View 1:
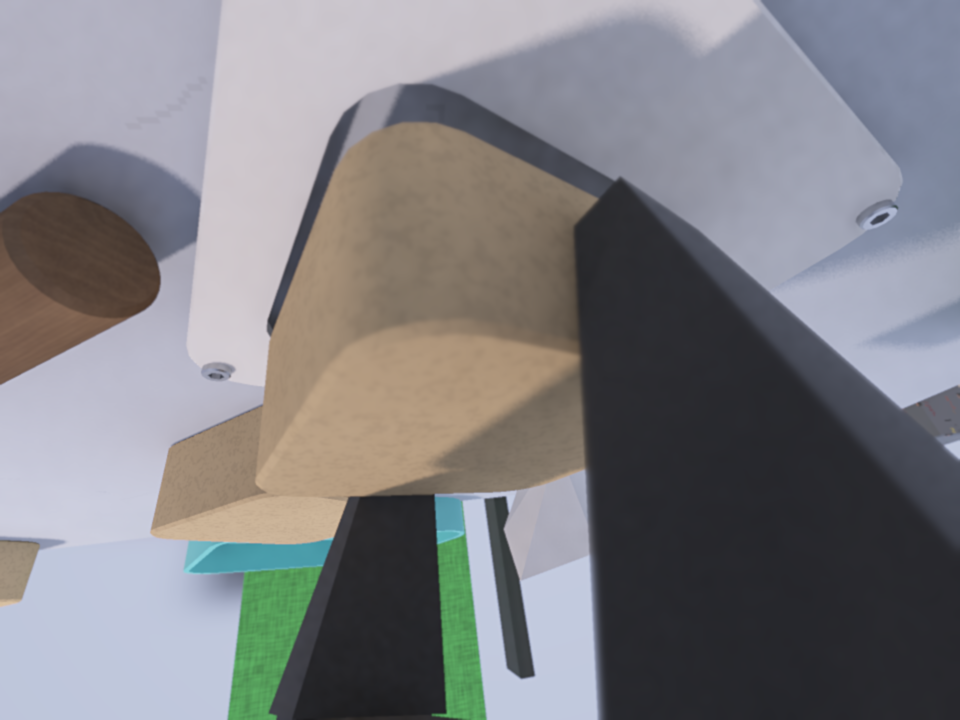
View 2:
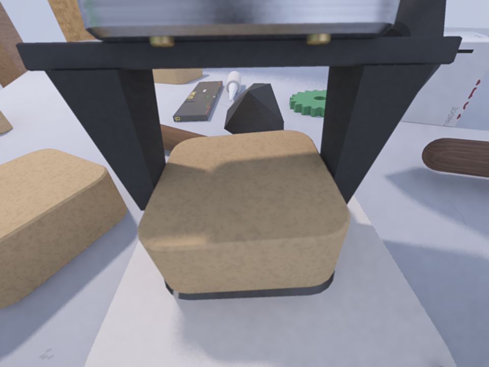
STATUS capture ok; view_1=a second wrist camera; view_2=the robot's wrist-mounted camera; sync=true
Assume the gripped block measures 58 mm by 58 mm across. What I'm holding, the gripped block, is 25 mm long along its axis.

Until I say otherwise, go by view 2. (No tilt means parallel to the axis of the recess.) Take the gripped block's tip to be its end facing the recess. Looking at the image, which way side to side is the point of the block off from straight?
Right
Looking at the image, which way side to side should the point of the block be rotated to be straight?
Left
